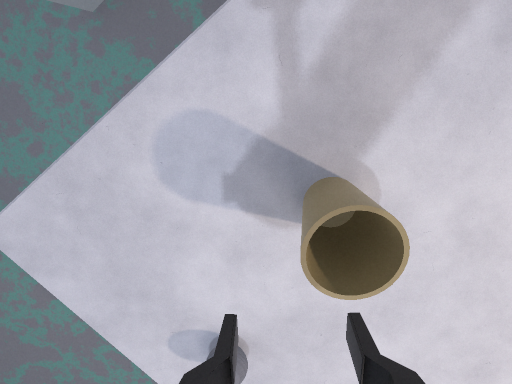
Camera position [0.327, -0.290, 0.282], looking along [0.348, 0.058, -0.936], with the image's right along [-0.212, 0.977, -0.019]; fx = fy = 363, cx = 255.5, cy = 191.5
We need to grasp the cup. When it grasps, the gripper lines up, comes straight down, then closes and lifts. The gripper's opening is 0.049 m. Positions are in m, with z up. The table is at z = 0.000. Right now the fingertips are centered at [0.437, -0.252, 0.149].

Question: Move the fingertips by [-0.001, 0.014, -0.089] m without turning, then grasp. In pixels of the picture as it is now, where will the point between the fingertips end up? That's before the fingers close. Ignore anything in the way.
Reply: [303, 237]

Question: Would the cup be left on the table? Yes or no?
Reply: No
